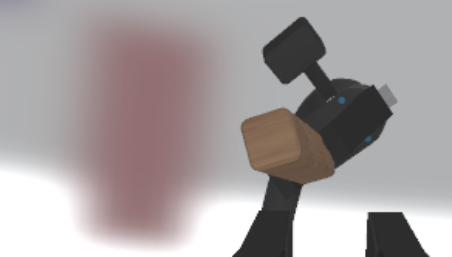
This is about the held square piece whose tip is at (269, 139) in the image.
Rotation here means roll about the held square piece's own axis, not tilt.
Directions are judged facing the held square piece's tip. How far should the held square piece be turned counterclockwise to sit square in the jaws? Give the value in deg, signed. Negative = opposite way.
17.5
